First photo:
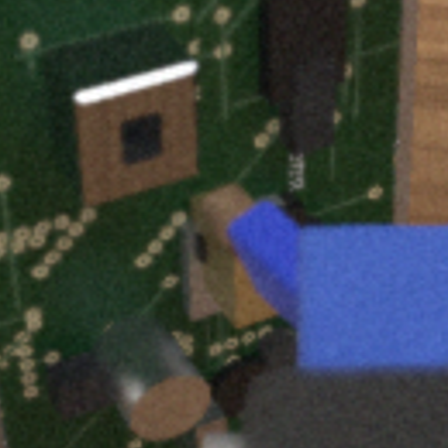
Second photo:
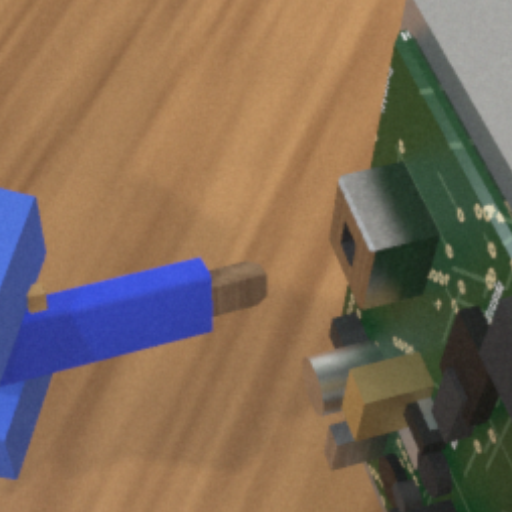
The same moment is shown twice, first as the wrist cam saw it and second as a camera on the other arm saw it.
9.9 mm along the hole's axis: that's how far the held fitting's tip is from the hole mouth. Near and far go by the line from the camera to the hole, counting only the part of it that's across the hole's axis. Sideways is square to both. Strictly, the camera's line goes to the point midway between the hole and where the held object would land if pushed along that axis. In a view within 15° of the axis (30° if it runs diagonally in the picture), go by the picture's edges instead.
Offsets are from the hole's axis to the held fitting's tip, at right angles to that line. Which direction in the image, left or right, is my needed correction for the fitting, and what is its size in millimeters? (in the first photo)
Left, 1.5 mm
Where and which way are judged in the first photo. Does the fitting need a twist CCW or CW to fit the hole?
It needs an 18° twist CW.
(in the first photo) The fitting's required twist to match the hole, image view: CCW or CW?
CW
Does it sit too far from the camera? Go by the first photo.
Yes.
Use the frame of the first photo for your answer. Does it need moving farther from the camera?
No.
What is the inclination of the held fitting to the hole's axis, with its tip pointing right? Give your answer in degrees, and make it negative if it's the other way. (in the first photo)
-5
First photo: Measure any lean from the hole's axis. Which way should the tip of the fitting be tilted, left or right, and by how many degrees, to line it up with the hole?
Right, 5 degrees
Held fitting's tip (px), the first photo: (219, 205)
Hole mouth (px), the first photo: (141, 139)
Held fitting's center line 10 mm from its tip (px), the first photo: (292, 274)
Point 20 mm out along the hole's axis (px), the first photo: (263, 291)
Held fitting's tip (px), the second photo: (263, 280)
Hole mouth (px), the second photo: (348, 244)
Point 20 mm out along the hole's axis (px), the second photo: (165, 288)
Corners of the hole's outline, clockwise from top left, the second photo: (344, 219), (356, 244), (351, 269), (340, 244)
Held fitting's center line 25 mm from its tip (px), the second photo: (28, 339)
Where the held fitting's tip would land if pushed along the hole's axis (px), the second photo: (353, 258)
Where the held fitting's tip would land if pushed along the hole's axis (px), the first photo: (162, 135)
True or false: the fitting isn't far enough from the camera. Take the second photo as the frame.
True
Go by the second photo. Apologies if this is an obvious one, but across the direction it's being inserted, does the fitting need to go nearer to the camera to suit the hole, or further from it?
further
